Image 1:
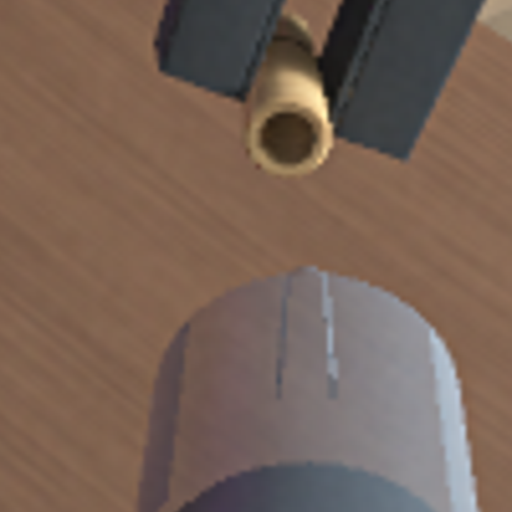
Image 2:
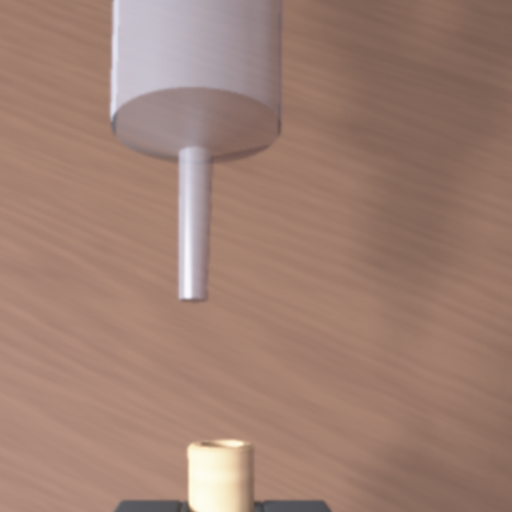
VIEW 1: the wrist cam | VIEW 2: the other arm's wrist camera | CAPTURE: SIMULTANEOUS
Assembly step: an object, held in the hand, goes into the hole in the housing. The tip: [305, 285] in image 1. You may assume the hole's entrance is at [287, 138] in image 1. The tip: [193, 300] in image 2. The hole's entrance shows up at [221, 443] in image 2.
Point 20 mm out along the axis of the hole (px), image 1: [297, 215]
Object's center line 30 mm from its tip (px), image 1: [306, 465]
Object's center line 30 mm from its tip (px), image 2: [197, 66]
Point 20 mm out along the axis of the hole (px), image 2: [220, 267]
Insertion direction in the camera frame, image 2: [0.01, 1.00, 0.01]
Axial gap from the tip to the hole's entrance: 17.0 mm
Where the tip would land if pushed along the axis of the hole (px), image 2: [194, 436]
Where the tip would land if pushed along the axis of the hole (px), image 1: [297, 215]

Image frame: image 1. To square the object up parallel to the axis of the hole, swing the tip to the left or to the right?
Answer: Left

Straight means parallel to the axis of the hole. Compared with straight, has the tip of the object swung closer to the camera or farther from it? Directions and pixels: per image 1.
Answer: closer

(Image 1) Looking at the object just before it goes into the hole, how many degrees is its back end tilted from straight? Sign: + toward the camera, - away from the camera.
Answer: -3°

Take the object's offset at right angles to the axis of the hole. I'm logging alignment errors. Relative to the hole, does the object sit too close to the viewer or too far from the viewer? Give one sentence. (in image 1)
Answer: It sits too far from the viewer.

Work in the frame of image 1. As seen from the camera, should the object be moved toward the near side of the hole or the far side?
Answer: near

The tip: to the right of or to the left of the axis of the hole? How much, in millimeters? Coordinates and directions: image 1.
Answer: 0.0 mm

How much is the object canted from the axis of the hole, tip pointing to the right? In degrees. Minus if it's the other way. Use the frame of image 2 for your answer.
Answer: -1
